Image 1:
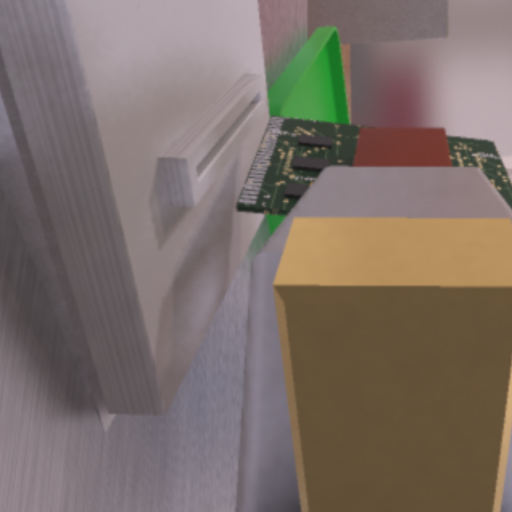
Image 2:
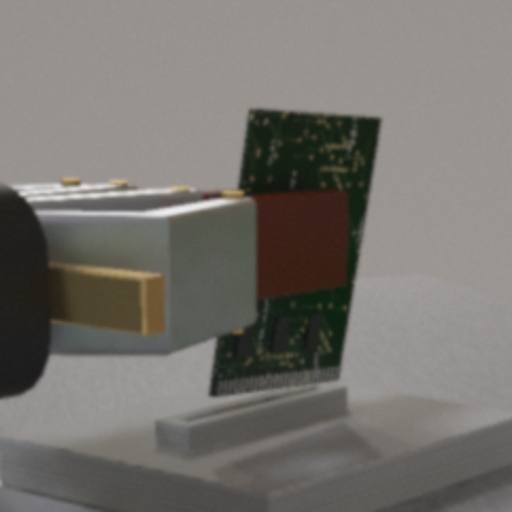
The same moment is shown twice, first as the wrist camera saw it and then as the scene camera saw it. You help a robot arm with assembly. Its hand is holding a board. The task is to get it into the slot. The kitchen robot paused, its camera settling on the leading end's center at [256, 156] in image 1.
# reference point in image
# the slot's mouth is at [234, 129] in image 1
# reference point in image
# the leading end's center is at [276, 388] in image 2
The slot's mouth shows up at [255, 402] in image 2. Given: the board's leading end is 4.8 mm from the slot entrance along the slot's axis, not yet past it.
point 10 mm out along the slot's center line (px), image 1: [273, 129]
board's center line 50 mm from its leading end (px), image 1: [443, 175]
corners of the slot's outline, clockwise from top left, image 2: [180, 419], [316, 385], [324, 387], [188, 421]
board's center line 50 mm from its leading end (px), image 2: [306, 191]
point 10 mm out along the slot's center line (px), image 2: [254, 364]
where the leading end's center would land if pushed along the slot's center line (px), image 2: [276, 406]
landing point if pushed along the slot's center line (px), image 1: [237, 155]
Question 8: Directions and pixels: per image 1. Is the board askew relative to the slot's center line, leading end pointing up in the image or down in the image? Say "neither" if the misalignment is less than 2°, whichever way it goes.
up
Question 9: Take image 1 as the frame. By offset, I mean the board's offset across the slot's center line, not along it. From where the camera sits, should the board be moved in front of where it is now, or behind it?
in front
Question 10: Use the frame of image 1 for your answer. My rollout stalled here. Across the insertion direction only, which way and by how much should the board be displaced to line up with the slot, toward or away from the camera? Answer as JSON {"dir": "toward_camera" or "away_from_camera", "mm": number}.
{"dir": "toward_camera", "mm": 3}
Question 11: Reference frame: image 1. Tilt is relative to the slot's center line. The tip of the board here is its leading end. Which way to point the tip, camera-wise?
Away from the camera.
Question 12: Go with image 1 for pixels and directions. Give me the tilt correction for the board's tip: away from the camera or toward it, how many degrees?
Away from the camera, 8°
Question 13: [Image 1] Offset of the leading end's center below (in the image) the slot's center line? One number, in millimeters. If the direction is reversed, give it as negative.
7
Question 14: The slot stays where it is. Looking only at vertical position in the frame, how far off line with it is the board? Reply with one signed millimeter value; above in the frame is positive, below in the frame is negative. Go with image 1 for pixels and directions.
-7 mm
